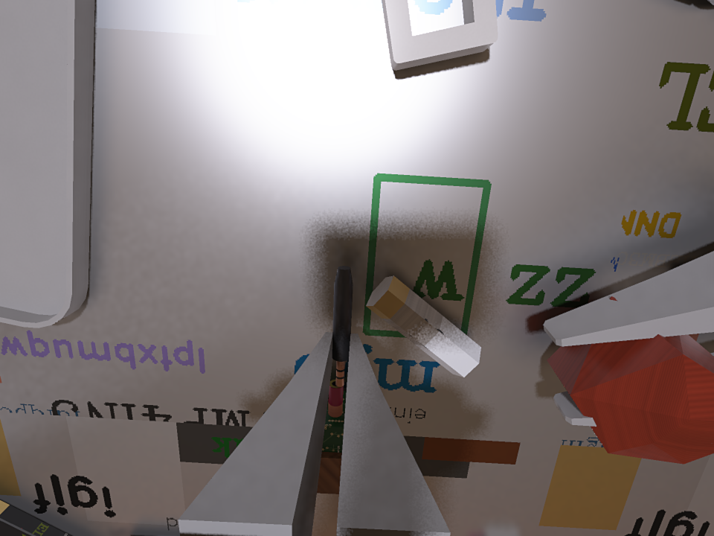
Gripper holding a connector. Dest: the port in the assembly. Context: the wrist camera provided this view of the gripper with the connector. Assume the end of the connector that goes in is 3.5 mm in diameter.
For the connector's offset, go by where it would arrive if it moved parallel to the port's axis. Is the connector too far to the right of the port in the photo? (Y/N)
Y
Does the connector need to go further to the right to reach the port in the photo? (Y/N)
N
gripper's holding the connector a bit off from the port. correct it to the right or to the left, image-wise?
to the left
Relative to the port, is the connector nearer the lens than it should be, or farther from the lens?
Nearer
